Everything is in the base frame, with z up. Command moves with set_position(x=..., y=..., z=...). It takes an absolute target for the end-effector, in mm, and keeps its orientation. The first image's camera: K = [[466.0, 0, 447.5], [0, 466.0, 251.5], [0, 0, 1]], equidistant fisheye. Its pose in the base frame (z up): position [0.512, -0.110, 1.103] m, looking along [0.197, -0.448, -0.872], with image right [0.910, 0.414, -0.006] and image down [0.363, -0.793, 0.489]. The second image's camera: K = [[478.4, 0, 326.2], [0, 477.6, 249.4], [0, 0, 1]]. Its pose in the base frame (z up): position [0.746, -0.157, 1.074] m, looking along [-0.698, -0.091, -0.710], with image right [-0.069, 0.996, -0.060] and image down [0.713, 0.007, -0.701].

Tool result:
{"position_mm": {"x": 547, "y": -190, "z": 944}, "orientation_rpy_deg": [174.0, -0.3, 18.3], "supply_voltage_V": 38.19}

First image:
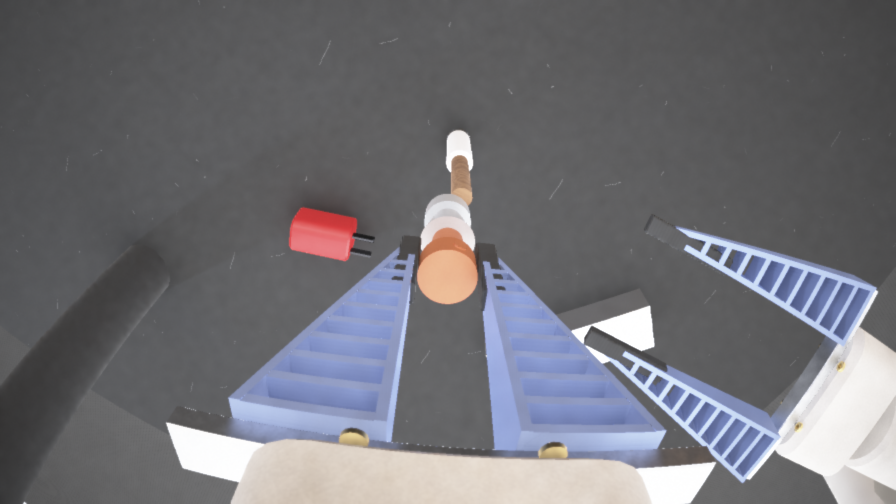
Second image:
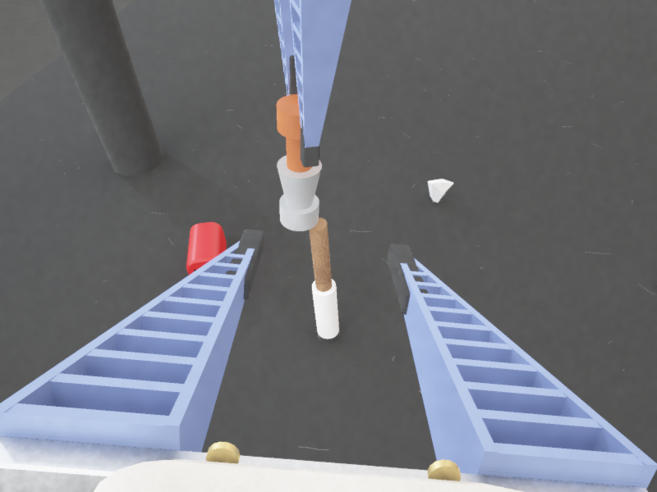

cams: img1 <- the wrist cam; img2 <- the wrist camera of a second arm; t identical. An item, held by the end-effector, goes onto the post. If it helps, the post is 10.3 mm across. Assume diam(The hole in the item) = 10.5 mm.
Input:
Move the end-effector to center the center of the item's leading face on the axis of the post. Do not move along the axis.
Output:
set_position(x=550, y=-180, z=944)
